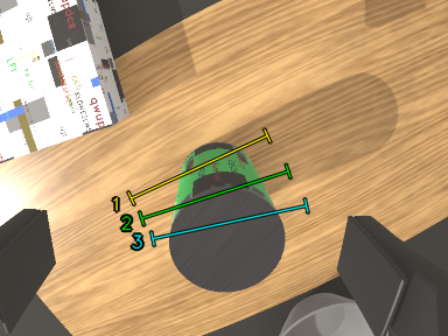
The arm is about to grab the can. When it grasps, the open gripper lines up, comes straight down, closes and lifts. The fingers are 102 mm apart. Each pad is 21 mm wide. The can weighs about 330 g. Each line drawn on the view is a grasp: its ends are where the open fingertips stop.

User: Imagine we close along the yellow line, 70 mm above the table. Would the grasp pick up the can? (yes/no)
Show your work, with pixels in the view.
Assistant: Open fingertips: (131, 198) and (267, 135)
Way in: clear.
The fingers overlap it by 52 mm from their tips.
They only catch its edge, so the first finger pushes it aside.
Answer: no
